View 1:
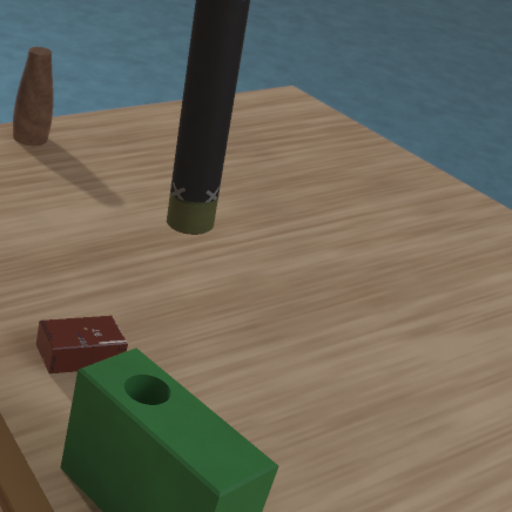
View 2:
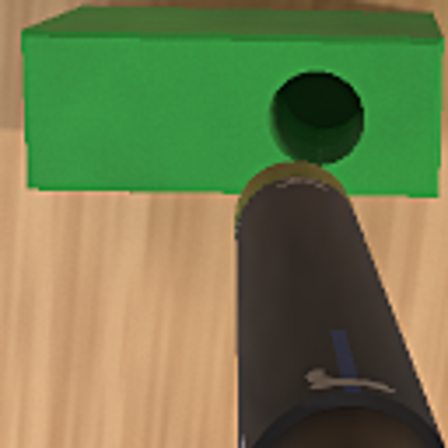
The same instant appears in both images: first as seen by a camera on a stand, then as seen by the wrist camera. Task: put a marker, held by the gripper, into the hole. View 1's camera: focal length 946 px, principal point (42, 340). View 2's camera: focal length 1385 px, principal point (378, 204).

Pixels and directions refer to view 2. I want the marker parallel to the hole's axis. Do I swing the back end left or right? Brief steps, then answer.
Leading end at (293, 216)
50 mm back along its center line: (314, 320)
If it were straight, that would be at (266, 321)
The difference has a component of 47.1 px right
At about 9.1 px/mm, that's 47.1 / 9.1 = 5.2 mm
Its back end leans asin(5.2 / 50) = 6° that way, so its leading end points left
Answer: Left
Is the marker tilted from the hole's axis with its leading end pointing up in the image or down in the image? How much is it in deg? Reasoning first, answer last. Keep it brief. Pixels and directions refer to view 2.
Leading end at (293, 216)
50 mm back along its center line: (314, 320)
If it were straight, that would be at (266, 321)
The difference has a component of 0.5 px up in the image
At about 8.63 px/mm, that's 0.5 / 8.63 = 0.1 mm
Its back end leans asin(0.1 / 50) = 0° that way
Answer: 0 degrees
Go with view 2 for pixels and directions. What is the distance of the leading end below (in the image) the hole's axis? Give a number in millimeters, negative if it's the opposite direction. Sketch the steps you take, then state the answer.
Leading end at (293, 216), hole at (316, 118)
Gap along the axis ≈ 76.0 mm
Pushed straight in, it lands at (316, 127)
Its miss has a component of 8.7 px down in the image
Scale that way ≈ 4.94 px/mm
Offset = 8.7 / 4.94 = 1.8 mm
Answer: 1.8
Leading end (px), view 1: (189, 225)
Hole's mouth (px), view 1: (147, 389)
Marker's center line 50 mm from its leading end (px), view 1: (209, 87)
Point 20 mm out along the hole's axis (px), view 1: (156, 350)
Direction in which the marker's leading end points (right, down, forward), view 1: [-0.05, 0.85, 0.53]
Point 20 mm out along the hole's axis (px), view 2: (311, 136)
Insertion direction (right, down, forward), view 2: [0.00, -0.23, 0.97]
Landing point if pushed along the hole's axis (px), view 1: (150, 388)
